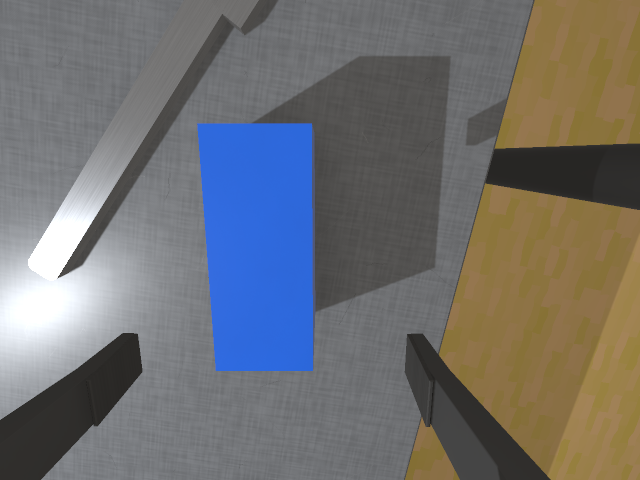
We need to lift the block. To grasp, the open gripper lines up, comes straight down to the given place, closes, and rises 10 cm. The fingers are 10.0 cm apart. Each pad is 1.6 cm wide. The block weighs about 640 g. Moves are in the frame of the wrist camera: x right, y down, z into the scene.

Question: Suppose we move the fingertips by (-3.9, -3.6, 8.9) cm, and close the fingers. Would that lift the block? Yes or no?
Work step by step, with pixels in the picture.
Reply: Open fingertips: (148, 250) and (309, 250)
Their height above the table: 6.2 cm
Way in: a finger hits the block at (310, 247).
Answer: No
